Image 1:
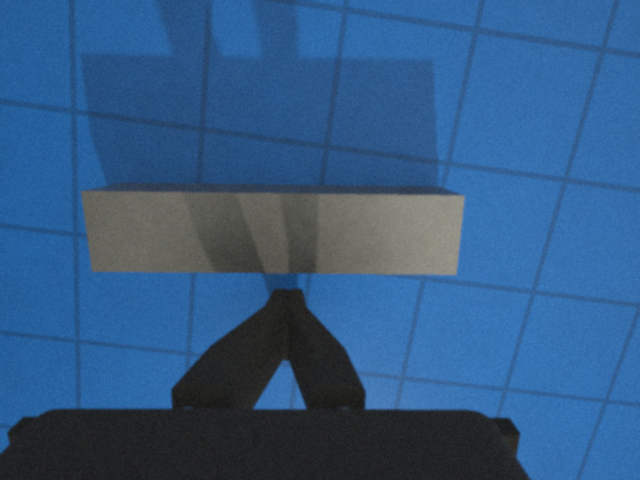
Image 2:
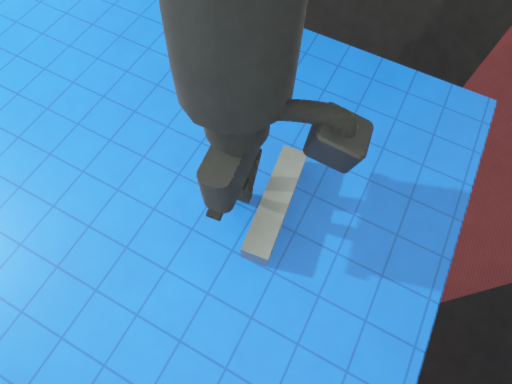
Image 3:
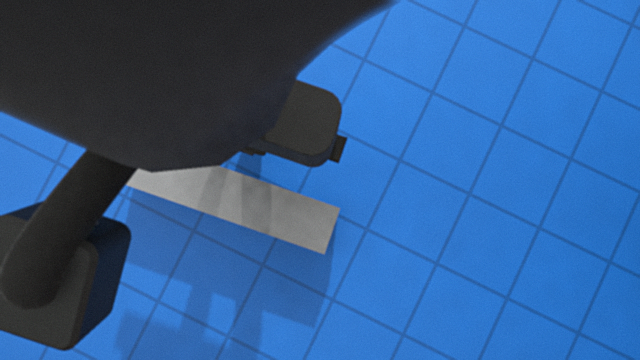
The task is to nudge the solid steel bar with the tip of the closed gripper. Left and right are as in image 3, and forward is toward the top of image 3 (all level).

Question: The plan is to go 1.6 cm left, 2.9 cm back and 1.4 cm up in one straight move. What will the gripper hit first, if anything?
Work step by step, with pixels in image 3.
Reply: Path of the gripper's tip: (250, 135) to (218, 181)
Height above the table: 0.8 cm to 2.3 cm
After 1.5 cm, a finger hits the solid steel bar at (238, 172).
Answer: The solid steel bar
